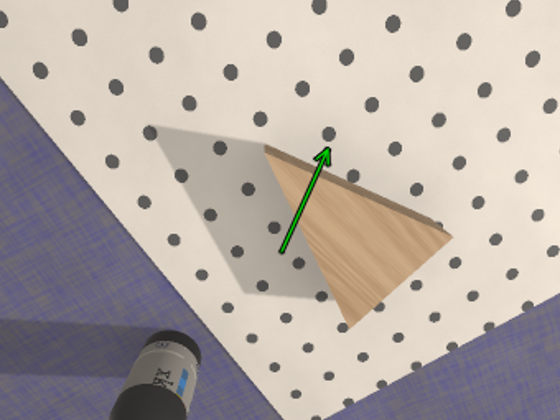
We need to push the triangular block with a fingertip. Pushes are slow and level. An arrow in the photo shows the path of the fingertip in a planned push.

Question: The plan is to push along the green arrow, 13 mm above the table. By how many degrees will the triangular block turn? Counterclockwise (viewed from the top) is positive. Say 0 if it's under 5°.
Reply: -39
